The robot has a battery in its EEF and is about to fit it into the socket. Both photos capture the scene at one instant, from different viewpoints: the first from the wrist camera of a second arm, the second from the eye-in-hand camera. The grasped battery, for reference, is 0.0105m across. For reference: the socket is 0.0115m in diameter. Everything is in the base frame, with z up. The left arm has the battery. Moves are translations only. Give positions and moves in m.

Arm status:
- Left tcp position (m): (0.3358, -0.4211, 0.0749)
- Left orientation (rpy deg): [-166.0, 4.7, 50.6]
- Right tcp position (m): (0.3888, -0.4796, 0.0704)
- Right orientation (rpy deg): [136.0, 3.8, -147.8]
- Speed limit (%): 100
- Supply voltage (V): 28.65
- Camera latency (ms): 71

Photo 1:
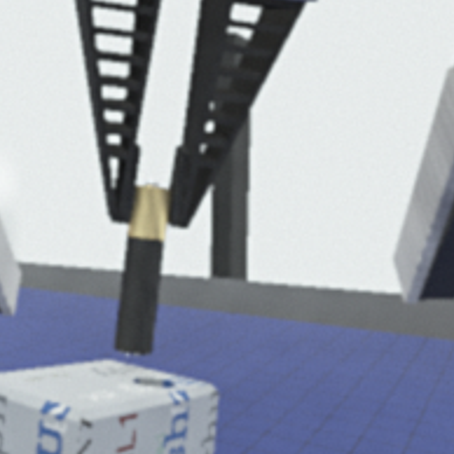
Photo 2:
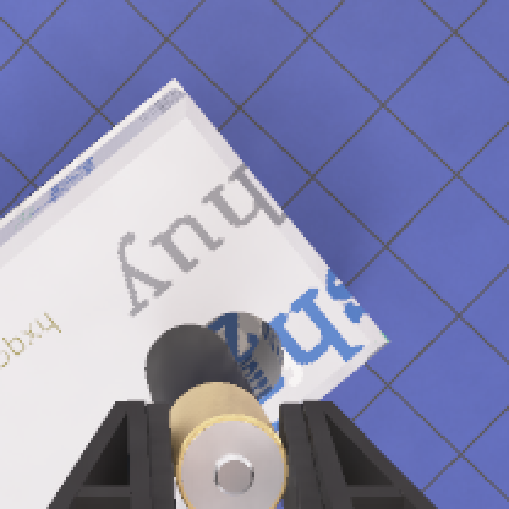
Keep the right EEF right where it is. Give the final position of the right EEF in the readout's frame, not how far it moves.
(0.3888, -0.4796, 0.0704)
